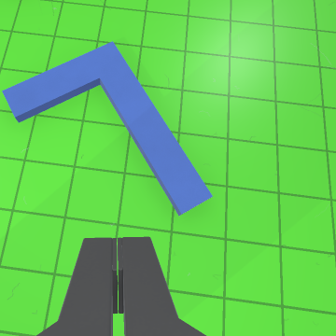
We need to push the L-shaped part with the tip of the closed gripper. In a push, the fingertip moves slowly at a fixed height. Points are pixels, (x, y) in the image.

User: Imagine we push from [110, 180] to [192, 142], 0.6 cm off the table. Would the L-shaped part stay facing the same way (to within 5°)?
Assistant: No
